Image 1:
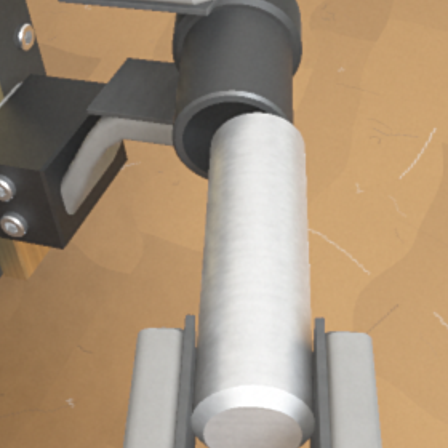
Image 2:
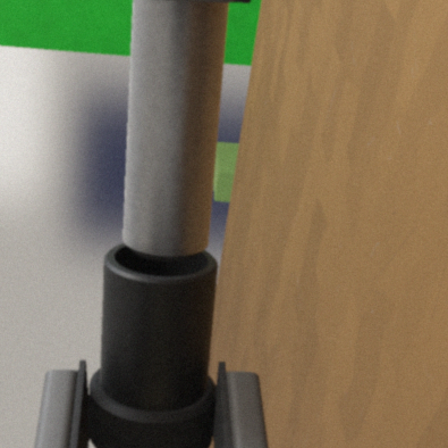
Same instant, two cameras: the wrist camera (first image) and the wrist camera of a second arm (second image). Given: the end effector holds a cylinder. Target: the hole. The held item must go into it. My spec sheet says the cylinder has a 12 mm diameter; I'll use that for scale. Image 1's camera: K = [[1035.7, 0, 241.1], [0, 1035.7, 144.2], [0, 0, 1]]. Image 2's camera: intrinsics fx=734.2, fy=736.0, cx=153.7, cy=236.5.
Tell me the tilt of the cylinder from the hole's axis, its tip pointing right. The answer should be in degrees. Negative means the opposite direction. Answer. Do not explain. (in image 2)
0
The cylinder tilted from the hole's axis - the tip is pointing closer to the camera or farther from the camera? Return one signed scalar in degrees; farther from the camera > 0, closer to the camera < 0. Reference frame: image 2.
0
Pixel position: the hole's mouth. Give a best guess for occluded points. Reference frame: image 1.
(232, 141)
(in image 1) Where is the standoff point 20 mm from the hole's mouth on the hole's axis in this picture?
(227, 254)
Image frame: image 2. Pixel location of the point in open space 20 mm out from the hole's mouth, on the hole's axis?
(170, 112)
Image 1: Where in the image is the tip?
(257, 143)
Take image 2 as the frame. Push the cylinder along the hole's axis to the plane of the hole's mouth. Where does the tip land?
(165, 249)
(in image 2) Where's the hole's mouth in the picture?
(161, 258)
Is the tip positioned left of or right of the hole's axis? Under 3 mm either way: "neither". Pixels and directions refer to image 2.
neither
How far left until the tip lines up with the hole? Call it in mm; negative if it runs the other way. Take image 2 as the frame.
0.5
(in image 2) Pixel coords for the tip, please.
(165, 248)
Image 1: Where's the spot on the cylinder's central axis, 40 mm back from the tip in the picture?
(253, 404)
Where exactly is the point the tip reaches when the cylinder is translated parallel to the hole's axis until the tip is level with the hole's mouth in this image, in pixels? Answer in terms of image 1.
(257, 142)
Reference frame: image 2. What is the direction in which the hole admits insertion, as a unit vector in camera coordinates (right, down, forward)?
[-0.05, 0.94, 0.34]
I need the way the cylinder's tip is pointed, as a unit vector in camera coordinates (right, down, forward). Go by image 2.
[-0.05, 0.94, 0.34]
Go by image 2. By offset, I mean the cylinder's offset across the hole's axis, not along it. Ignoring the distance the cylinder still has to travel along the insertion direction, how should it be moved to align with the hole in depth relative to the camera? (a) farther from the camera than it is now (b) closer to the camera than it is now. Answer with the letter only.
b
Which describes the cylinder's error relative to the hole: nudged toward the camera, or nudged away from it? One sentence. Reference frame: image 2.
It's nudged away from the camera.
